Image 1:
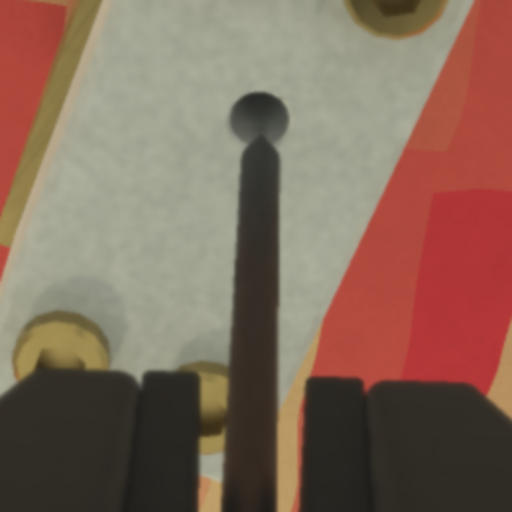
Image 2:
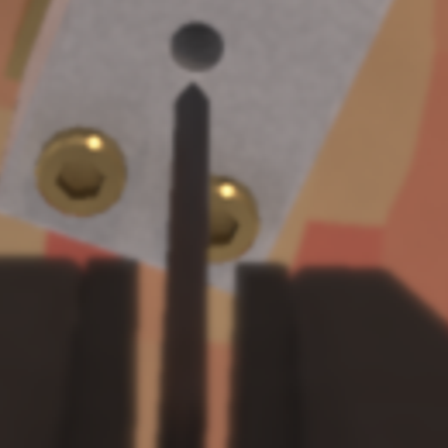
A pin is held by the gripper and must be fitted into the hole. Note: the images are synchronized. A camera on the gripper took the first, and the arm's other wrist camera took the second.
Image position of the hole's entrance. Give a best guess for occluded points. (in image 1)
[259, 120]
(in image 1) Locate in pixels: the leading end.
[261, 136]
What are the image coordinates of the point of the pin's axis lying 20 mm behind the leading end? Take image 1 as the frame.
[255, 318]
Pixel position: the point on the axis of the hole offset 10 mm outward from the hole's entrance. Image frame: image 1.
[256, 196]
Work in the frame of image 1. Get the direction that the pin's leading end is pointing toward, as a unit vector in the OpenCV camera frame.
[0.03, -0.45, 0.89]
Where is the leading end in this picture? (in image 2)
[193, 83]
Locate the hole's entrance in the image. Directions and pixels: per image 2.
[196, 49]
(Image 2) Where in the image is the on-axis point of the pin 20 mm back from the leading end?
[187, 252]
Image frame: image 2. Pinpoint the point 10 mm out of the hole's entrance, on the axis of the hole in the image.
[194, 119]
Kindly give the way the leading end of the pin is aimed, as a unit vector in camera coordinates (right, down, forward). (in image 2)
[0.03, -0.44, 0.90]
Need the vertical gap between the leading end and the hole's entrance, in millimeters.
4
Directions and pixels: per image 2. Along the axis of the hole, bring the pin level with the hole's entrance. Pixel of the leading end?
[194, 58]
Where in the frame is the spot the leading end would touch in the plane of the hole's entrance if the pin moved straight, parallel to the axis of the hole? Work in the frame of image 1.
[262, 110]
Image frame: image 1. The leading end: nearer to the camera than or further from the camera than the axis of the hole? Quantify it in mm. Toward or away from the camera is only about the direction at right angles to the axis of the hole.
1 mm nearer
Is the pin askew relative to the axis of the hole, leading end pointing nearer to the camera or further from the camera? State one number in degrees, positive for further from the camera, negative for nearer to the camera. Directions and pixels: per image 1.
-0.4
